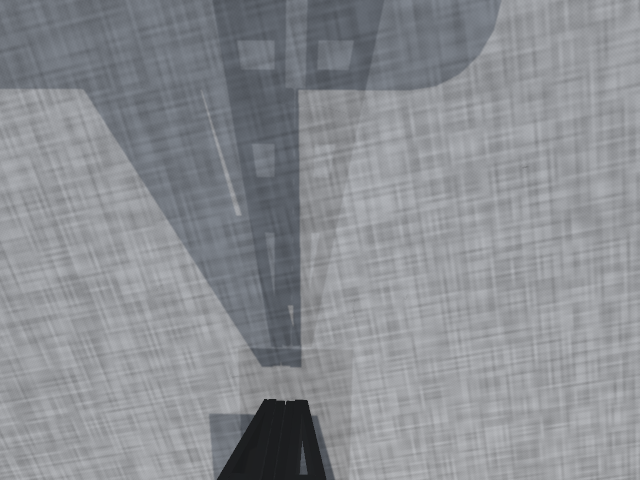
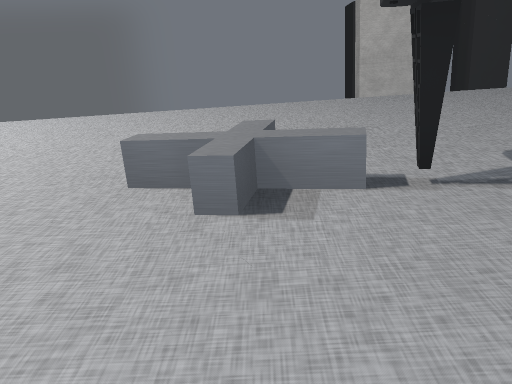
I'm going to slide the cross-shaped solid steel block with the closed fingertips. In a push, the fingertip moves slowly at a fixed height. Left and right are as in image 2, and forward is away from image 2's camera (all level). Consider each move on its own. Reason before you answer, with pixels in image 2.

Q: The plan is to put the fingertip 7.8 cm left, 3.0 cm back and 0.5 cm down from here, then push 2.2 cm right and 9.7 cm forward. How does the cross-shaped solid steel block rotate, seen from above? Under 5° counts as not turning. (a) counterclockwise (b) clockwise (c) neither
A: Center of mass: [241, 158]
Path: [303, 198] to [317, 156]
Looking along the push, its line passes 4.7 cm right of the center of mass.
Pushing on the right turns it counterclockwise.
Answer: a

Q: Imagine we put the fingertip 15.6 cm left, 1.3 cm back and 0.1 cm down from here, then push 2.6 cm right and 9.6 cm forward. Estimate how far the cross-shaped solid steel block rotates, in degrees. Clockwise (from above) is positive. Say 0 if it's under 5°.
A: Center of mass: [241, 158]
Path: [169, 191] to [224, 153]
Looking along the push, its line passes 3.1 cm left of the center of mass.
Pushing on the left turns it clockwise.
Answer: 48

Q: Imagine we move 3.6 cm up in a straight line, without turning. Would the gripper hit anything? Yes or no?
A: Path of the gripper's tip: [423, 167] to [427, 109]
Height above the table: 1.0 cm to 4.6 cm
Nothing is in the way.
Answer: No

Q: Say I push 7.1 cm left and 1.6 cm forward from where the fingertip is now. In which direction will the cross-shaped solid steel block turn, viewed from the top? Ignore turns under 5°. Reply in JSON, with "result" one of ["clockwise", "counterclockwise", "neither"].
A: Center of mass: [241, 158]
Path: [423, 167] to [305, 168]
The line of the push goes through the center of mass.
That leaves almost no lever to turn it.
Answer: {"result": "neither"}

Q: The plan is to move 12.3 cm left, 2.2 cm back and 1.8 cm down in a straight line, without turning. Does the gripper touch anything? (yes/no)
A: Path of the gripper's tip: [423, 167] to [225, 220]
Height above the table: 1.0 cm to -0.8 cm
After 3.3 cm, a finger hits the cross-shaped solid steel block at [366, 133].
Answer: yes

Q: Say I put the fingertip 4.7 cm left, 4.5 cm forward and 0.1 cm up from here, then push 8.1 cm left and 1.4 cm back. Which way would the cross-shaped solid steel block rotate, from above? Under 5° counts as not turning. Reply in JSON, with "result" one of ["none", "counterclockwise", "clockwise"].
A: Center of mass: [241, 158]
Path: [334, 154] to [221, 167]
Looking along the push, its line passes 0.7 cm right of the center of mass.
Pushing on the right turns it counterclockwise.
Answer: {"result": "counterclockwise"}
